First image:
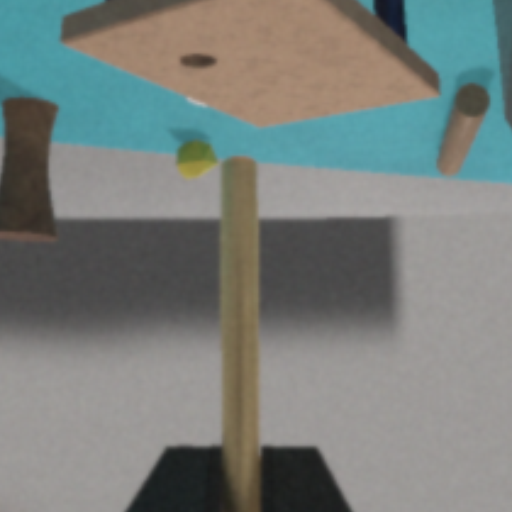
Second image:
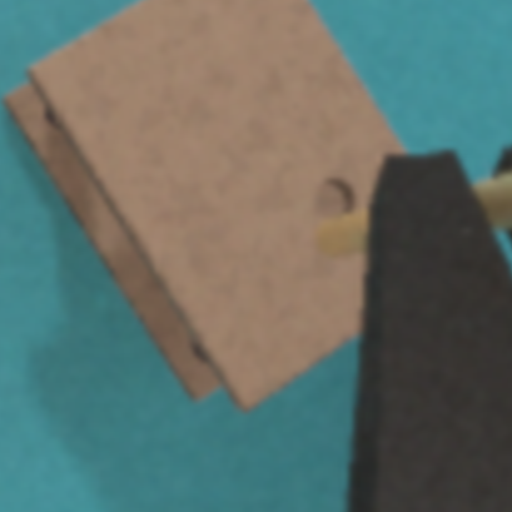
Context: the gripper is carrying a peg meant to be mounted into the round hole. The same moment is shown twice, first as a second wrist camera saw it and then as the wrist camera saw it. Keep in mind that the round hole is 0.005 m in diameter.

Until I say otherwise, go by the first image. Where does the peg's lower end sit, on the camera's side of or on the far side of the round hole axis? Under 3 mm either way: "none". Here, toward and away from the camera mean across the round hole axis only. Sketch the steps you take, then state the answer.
The first image: tip at [239, 159], round hole at [197, 61]
The second image: tip at [332, 237], round hole at [336, 201]
Let g be the gap along the axis, d the offset away from the first image's camera, and s the offset to the right in the first image
s ≈ 5.3 mm
In the first image it looks 11.4 mm out along the axis: 0.94 g + 0.35 d - 0.01 s = 11.4
In the second image it looks 3.7 mm across the axis (down is positive): -0.97 d - 0.26 s = 3.7
Solving: g = 14.1 mm, d = -5.2 mm
Answer: Camera's side
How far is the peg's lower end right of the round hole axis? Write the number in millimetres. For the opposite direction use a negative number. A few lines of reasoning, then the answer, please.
Tip at [239, 159], round hole at [197, 61]
Gap along the axis ≈ 14.3 mm
Pushed straight in, it lands at [239, 46]
Its miss has a component of 41.7 px right
Scale that way ≈ 7.83 px/mm
Offset = 41.7 / 7.83 = 5.3 mm
Answer: 5.3
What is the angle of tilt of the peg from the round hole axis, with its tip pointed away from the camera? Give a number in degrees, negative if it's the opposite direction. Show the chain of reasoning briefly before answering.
If it were straight, the peg would be seen about 77° from end-on
It's seen about 77° from end-on
Its rear end leans 77 - 77 = 0°
Answer: 0
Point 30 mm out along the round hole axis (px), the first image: [194, 293]
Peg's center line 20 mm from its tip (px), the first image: [240, 329]
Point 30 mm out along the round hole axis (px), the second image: [438, 175]
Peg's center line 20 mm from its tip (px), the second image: [403, 224]
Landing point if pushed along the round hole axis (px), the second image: [291, 244]
